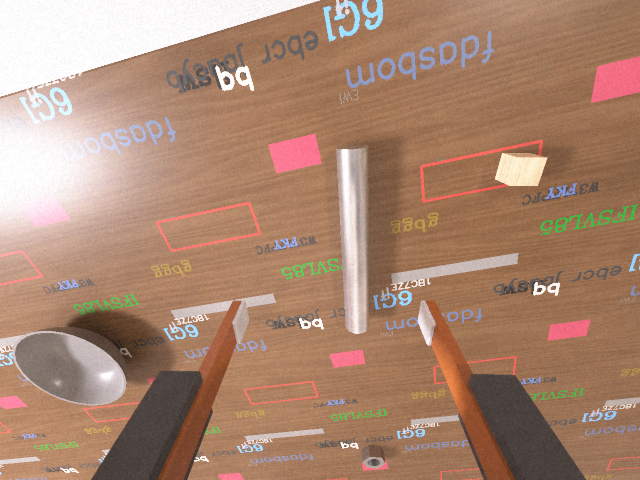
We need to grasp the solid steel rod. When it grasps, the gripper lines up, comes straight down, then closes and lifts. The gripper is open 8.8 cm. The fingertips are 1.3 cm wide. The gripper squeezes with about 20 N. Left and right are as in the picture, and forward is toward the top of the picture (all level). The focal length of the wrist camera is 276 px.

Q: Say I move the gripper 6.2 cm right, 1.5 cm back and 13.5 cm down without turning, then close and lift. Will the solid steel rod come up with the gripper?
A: No

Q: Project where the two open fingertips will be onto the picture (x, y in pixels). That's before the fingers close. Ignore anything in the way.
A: (349, 230) and (440, 229)

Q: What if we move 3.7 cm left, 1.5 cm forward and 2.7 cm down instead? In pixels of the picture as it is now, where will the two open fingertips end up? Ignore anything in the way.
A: (194, 257) and (344, 257)

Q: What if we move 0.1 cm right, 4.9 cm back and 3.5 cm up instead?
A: (242, 437) and (425, 441)

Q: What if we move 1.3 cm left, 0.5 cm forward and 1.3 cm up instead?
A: (211, 320) and (399, 321)

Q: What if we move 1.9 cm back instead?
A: (251, 336) and (413, 337)
